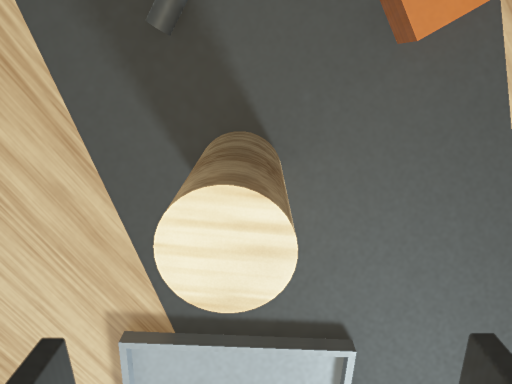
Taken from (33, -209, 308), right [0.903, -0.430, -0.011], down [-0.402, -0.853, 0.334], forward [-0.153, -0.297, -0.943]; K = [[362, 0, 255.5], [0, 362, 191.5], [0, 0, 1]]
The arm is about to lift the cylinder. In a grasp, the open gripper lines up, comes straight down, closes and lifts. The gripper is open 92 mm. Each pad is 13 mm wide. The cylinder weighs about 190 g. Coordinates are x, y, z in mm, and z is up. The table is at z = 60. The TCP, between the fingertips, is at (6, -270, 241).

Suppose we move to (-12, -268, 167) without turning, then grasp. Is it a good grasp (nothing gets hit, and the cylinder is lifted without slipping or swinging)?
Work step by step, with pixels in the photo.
Open fingertips: (117, 241) and (330, 238)
Their height above the table: 107 mm
Way in: clear.
The fingers overlap it by 9 mm from their tips.
Width at the pads: 58 mm
Once gripped, the pads press on it head-on.
Weight: about 190 g
Center of mass: (235, 201), 1 mm horizontally from the middle of where it's gripped
The pads can hold that.
Answer: Yes.

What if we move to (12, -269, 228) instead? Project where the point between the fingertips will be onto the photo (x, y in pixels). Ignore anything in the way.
(283, 312)

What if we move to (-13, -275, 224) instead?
(213, 350)

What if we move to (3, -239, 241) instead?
(191, 263)

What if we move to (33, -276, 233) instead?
(372, 319)

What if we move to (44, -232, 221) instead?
(339, 133)

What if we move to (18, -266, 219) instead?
(296, 276)

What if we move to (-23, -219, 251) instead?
(1, 253)
